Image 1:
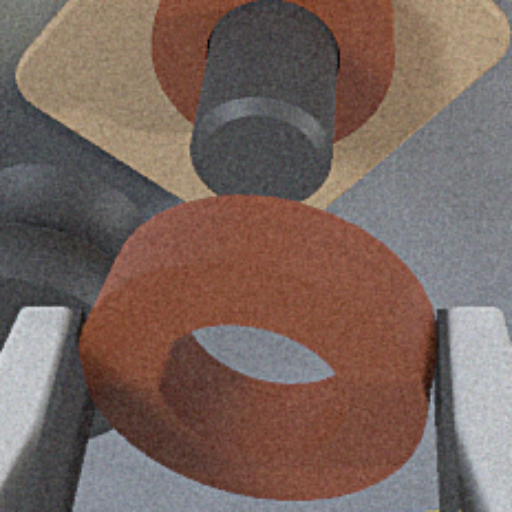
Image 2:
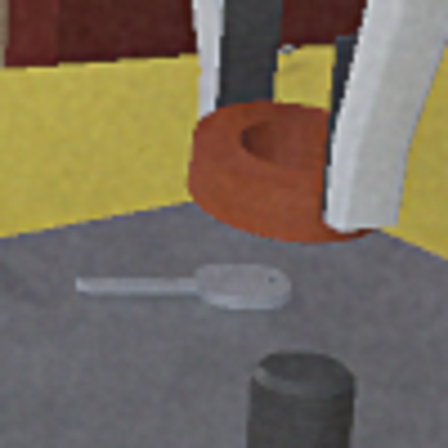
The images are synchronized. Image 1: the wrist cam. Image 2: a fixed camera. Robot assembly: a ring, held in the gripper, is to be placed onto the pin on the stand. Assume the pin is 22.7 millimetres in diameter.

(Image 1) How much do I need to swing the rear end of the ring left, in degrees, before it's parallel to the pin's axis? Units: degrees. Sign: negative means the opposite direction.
-8.5
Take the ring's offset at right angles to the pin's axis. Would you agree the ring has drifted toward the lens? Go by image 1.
Yes
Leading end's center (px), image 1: (273, 322)
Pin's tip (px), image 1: (260, 163)
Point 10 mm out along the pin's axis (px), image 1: (255, 204)
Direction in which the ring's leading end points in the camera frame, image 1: [0.15, -0.65, 0.74]
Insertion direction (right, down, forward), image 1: [0.00, -0.66, 0.75]
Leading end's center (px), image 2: (287, 196)
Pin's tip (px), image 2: (303, 367)
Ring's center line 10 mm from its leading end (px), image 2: (293, 154)
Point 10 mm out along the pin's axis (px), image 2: (306, 324)
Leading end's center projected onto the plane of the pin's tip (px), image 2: (276, 361)
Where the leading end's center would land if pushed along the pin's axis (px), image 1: (289, 143)
